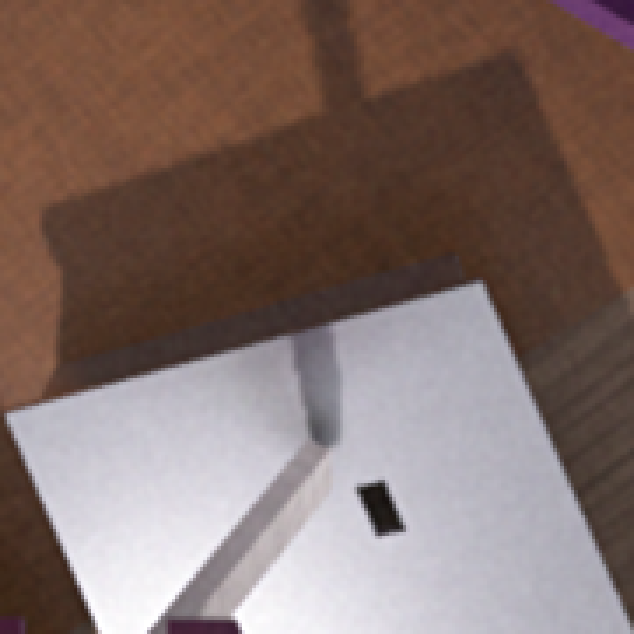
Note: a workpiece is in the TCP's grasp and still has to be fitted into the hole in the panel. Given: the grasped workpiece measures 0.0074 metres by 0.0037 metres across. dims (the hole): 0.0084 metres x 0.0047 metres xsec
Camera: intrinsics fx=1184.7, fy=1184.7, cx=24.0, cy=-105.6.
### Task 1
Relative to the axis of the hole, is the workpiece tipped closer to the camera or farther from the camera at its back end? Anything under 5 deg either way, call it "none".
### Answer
farther

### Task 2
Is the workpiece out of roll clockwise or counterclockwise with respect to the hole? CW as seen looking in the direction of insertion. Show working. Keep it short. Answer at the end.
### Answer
Across its tip, its midline runs from (310,457) to (332,469)
Matched to the hole, that would run from (311,462) to (330,464)
So it's rolled about 23° clockwise
So: clockwise

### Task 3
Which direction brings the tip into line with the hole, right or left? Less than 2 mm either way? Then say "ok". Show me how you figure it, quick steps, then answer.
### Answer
Tip at (321,463), hole at (380,508)
Gap along the axis ≈ 3.1 mm
Pushed straight in, it lands at (321,451)
Its miss has a component of 60.7 px left
Scale that way ≈ 7.02 px/mm
Offset = 60.7 / 7.02 = 8.6 mm
So: right

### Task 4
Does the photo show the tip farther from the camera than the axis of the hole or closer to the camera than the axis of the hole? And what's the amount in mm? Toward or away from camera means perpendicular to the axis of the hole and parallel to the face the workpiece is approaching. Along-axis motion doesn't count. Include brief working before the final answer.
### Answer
Tip at (321,463), hole at (380,508)
Gap along the axis ≈ 3.1 mm
Pushed straight in, it lands at (321,451)
Its miss has a component of 48.4 px closer to the camera
Scale that way ≈ 6.18 px/mm
Offset = 48.4 / 6.18 = 7.8 mm
So: closer, 7.8 mm

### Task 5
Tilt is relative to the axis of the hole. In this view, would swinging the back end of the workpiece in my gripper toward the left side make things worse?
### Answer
Yes

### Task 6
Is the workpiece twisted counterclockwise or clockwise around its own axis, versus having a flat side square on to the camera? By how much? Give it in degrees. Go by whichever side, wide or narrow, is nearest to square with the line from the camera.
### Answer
counterclockwise, 28 deg
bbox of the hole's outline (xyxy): [354, 479, 407, 537]
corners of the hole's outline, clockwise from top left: (354,486), (384,479), (407,531), (376,537)
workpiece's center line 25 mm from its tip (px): (223,583)
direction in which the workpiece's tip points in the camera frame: [0.68, -0.33, 0.65]
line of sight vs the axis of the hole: 34 deg
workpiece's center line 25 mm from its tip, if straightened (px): (313,579)
